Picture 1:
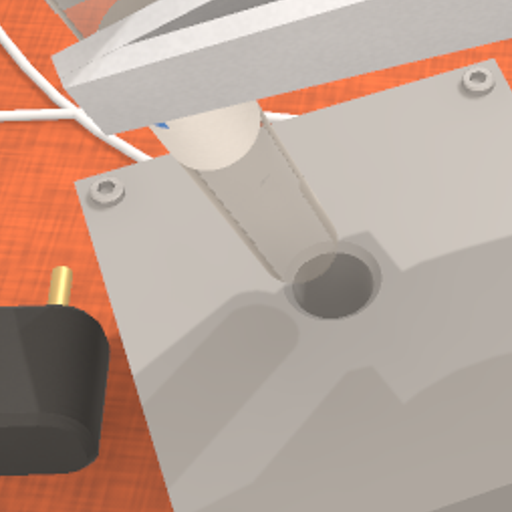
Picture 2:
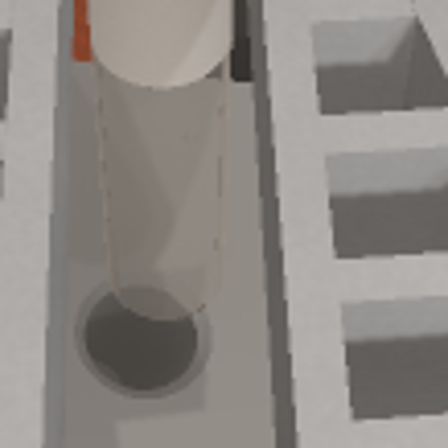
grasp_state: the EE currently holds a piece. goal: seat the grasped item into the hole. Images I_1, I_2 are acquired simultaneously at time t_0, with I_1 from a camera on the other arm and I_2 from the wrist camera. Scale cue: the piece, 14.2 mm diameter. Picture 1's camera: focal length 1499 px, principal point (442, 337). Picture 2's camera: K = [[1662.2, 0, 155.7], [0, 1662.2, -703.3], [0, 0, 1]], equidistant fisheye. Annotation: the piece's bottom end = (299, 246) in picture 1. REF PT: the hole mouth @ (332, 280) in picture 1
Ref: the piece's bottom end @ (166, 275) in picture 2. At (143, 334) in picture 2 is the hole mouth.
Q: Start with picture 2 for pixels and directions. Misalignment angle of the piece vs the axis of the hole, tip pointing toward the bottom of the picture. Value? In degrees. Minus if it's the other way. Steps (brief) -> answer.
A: Tip at (166, 275)
50 mm back along its center line: (161, 43)
If it were straight, that would be at (278, 143)
The difference has a component of 101.5 px toward the top of the picture
At about 8.95 px/mm, that's 101.5 / 8.95 = 11.3 mm
Its rear end leans asin(11.3 / 50) = 13° that way, so its tip points toward the bottom of the picture
=> 13

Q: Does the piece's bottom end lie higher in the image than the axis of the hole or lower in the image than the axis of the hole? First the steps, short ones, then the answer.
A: Tip at (166, 275), hole at (143, 334)
Gap along the axis ≈ 12.6 mm
Pushed straight in, it lands at (144, 300)
Its miss has a component of 34.6 px toward the top of the picture
Scale that way ≈ 7.08 px/mm
Offset = 34.6 / 7.08 = 4.9 mm
=> Higher

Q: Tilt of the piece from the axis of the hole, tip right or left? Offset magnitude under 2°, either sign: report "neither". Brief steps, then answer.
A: Tip at (166, 275)
50 mm back along its center line: (161, 43)
If it were straight, that would be at (278, 143)
The difference has a component of 109.0 px left
At about 9.76 px/mm, that's 109.0 / 9.76 = 11.2 mm
Its rear end leans asin(11.2 / 50) = 13° that way, so its tip points right
=> Right
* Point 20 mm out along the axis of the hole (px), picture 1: (321, 211)
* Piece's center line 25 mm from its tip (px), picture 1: (261, 194)
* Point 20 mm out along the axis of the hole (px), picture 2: (179, 297)
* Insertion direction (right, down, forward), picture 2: [-0.22, 0.74, 0.63]
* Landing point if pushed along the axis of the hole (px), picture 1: (307, 288)
